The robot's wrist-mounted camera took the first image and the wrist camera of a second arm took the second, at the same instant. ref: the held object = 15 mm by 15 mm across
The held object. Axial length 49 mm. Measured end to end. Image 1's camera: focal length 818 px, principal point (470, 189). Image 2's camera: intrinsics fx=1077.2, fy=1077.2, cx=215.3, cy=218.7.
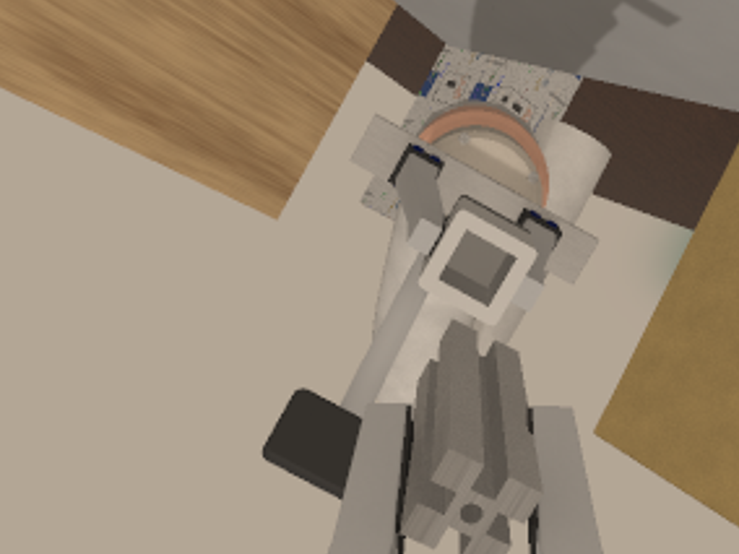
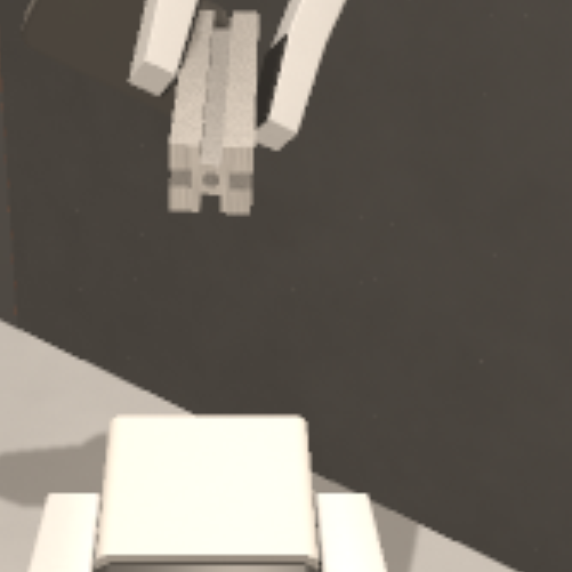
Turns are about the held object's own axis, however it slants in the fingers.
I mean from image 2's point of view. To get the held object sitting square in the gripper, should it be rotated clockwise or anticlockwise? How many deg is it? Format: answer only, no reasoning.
Clockwise, 27°
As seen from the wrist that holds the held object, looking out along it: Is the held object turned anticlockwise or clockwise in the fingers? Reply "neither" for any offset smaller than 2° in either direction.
Clockwise
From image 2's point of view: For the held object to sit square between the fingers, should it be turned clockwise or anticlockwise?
Clockwise
